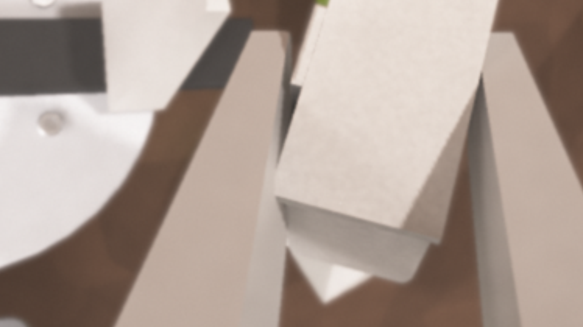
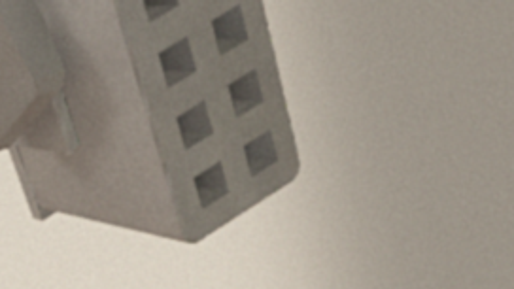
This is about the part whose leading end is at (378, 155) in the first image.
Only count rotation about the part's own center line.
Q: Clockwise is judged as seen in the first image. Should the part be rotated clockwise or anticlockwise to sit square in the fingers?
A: anticlockwise

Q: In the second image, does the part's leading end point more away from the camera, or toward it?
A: toward

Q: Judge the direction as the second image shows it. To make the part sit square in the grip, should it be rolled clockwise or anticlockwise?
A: clockwise
